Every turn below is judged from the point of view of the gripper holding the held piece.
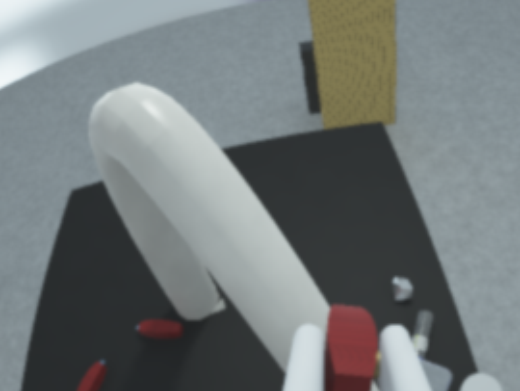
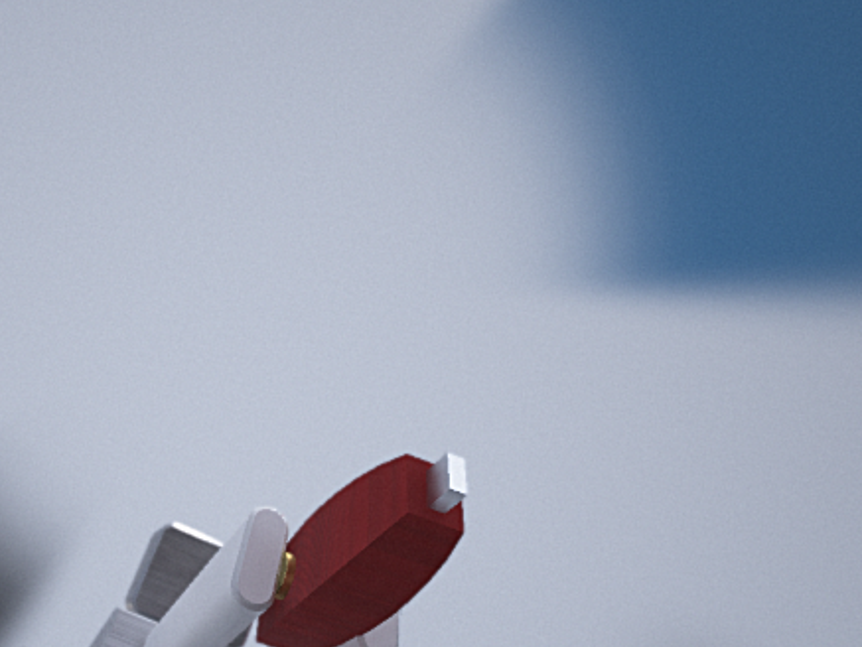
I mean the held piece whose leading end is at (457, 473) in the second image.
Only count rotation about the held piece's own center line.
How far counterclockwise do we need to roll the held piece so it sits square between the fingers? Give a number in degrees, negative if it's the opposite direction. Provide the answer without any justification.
6
